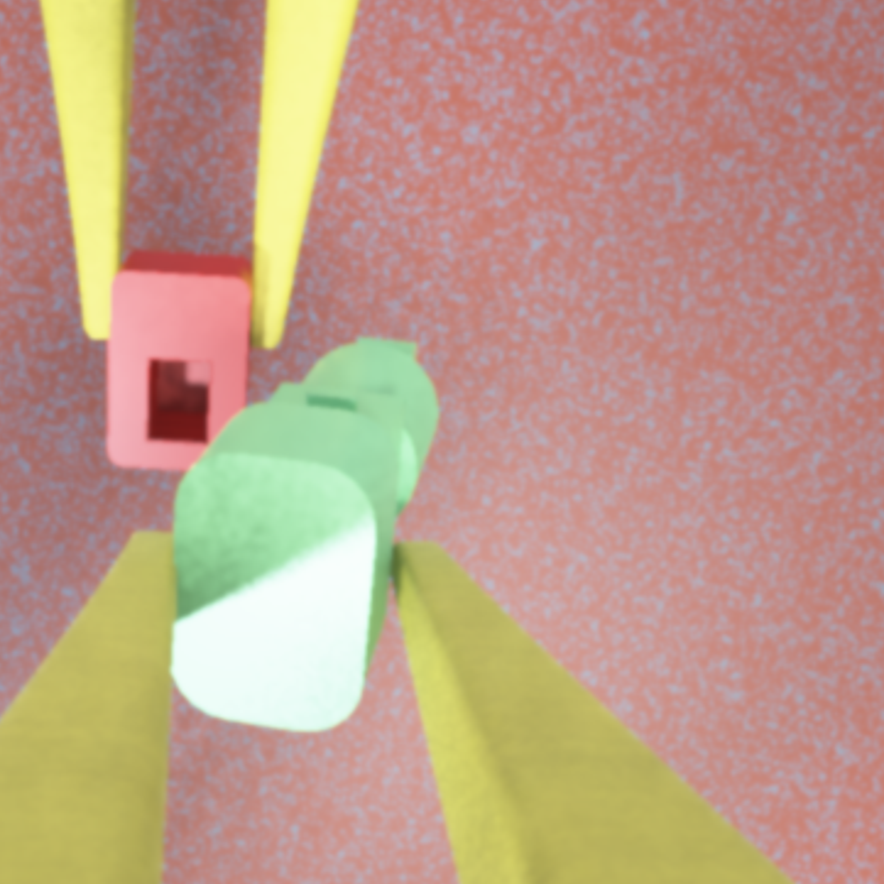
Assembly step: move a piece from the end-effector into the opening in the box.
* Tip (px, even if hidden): (385, 378)
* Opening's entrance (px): (178, 401)
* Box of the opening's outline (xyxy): [147, 358, 210, 444]
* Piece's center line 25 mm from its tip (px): (357, 431)
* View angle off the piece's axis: 18°
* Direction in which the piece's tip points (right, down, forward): [0.24, -0.36, 0.90]
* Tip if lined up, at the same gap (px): (170, 426)
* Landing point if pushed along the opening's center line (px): (381, 356)
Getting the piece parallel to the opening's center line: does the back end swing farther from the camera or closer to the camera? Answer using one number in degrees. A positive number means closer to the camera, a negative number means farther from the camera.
1
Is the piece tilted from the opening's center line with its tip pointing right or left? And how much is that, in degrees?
11° right
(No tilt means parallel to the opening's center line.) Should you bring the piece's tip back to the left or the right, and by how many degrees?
The left, 11°
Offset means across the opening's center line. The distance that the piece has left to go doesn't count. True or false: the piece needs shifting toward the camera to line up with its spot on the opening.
False
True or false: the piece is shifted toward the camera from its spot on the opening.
True
